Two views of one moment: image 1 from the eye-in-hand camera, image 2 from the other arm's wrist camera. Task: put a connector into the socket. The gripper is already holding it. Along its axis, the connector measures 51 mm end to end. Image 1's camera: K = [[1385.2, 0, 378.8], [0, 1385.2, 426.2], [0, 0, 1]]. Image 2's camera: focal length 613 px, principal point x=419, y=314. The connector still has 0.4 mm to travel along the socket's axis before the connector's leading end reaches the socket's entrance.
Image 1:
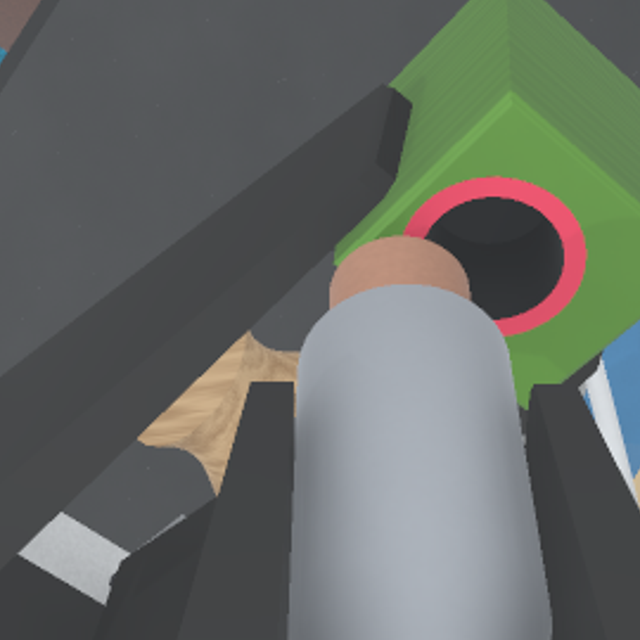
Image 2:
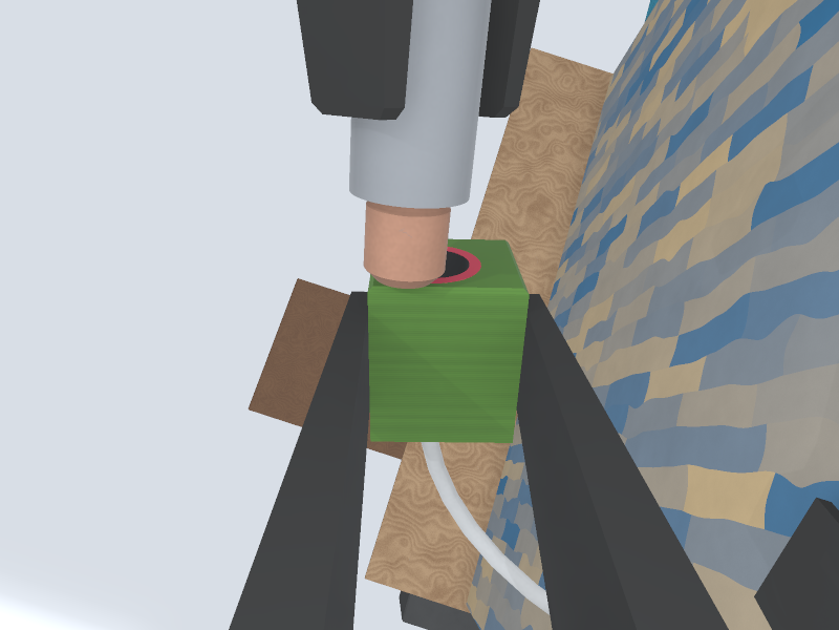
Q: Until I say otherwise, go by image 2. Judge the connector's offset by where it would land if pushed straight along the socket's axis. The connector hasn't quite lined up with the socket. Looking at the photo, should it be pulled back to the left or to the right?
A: It should be pulled back to the right.
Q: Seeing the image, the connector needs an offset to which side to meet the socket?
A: The right
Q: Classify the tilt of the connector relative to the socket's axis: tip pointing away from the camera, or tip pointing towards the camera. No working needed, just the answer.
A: towards
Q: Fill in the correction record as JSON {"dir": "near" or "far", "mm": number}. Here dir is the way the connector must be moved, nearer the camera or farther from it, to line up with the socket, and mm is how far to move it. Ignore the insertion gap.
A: {"dir": "far", "mm": 7.8}
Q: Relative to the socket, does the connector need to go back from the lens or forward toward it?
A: Back from the lens, 7.8 mm.
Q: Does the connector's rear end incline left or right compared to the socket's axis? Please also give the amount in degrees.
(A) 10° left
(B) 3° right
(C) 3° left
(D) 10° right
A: B
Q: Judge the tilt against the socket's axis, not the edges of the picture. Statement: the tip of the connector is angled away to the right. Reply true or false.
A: false
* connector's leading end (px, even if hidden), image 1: x=398, y=285
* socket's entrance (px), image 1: x=492, y=260
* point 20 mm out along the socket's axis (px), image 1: x=494, y=390
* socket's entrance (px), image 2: x=431, y=262
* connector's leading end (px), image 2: x=403, y=278
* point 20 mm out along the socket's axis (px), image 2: x=434, y=146
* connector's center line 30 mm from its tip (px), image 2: x=417, y=81
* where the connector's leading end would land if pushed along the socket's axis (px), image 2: x=403, y=280
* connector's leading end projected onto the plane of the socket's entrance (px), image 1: x=398, y=282
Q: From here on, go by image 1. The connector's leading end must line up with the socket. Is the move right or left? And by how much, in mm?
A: right, 8.7 mm
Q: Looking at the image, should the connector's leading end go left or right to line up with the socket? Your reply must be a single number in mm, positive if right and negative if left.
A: 8.7
